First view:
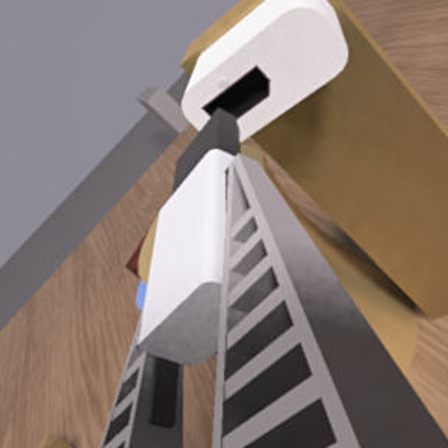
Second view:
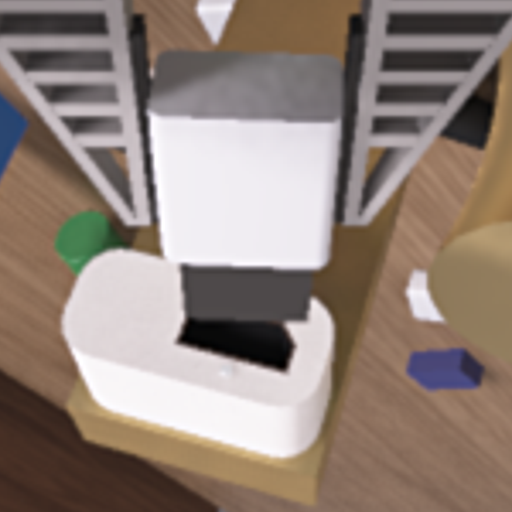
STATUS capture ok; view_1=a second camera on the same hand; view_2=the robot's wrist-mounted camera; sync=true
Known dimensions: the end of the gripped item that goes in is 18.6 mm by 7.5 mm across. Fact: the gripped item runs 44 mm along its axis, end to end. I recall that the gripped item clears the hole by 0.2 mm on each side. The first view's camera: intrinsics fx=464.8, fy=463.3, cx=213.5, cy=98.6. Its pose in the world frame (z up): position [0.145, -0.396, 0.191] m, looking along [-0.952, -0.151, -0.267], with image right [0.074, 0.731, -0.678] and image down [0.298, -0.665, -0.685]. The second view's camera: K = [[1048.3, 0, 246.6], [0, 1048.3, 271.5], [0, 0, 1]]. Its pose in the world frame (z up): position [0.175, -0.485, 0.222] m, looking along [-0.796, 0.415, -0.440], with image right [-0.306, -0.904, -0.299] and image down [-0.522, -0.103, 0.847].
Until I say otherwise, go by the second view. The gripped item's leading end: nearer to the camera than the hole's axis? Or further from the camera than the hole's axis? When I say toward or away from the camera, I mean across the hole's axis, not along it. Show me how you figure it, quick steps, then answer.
The second view: tip at (247, 300), hole at (238, 335)
The first view: tip at (210, 141), hole at (239, 98)
Let g be the gap along the axis, d the offset away from the second view's camera, and s the offset to the right in the second view
s ≈ 2.2 mm
In the second view it looks 5.1 mm out along the axis: 0.42 g + 0.91 d - 0.01 s = 5.1
In the first view it looks -4.8 mm across the axis (right is positive): 0.96 d - 0.27 s = -4.8
Solving: g = 21.7 mm, d = -4.4 mm
Answer: nearer
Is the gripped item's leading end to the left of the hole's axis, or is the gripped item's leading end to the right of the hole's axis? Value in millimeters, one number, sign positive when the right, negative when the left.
2.2
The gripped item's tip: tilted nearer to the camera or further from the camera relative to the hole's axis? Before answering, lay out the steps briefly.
If it were straight, the gripped item would be seen about 27° from end-on
It's seen about 35° from end-on
Its rear end leans 35 - 27 = 8° further from the camera, so its tip points nearer to the camera
Answer: nearer
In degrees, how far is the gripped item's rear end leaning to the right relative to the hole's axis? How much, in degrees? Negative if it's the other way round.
4
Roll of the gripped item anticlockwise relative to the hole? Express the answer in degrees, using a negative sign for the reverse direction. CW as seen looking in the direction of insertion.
15
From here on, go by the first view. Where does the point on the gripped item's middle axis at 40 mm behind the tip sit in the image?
(201, 302)
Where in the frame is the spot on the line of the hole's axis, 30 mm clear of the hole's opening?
(227, 164)
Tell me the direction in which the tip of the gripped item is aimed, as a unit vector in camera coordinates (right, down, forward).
[0.03, -0.56, 0.83]
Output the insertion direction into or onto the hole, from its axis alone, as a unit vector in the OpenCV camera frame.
[0.13, -0.47, 0.88]
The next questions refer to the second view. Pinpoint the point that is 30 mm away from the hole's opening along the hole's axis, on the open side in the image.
(226, 249)
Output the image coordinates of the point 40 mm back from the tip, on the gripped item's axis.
(247, 110)
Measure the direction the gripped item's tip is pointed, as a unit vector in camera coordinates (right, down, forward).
[0.00, 0.59, 0.81]
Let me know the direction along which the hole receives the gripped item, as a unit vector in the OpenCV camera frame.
[0.05, 0.47, 0.88]
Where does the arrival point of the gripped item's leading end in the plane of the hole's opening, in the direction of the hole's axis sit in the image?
(254, 357)
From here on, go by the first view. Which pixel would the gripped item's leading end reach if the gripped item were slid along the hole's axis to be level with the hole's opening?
(221, 98)
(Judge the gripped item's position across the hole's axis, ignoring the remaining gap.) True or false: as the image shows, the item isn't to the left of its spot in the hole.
False
